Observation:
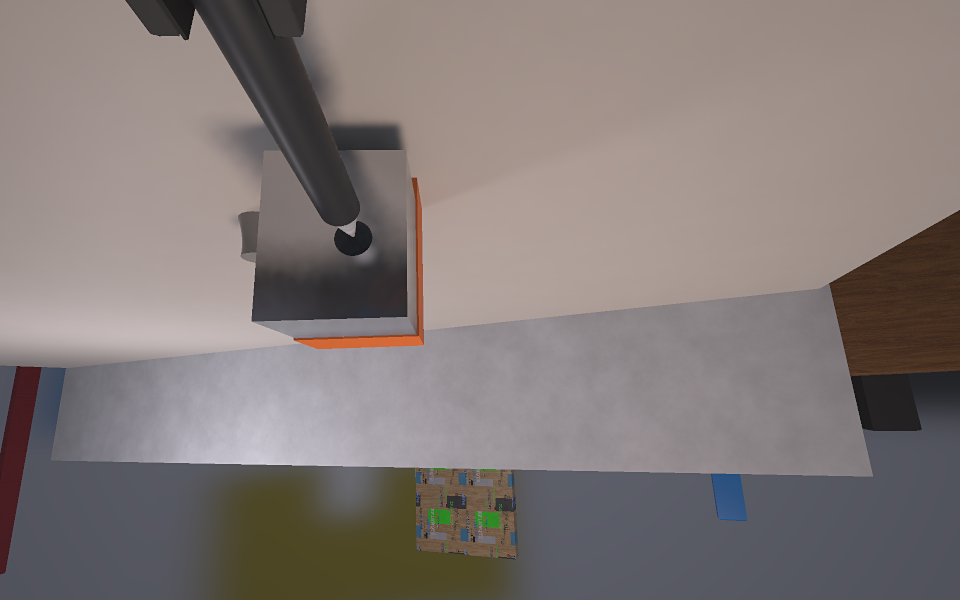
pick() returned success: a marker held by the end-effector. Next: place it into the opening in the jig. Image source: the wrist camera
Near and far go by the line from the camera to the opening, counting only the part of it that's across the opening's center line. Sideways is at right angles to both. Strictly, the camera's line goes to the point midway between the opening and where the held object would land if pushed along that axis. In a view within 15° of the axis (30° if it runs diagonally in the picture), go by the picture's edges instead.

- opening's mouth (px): x=353, y=238
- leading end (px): x=353, y=235
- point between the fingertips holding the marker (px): x=237, y=1
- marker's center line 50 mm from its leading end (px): x=317, y=164
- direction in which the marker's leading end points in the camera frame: [-0.05, 0.31, 0.95]
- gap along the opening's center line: 0.2 mm
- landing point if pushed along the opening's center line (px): x=353, y=235
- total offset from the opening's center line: 1.3 mm
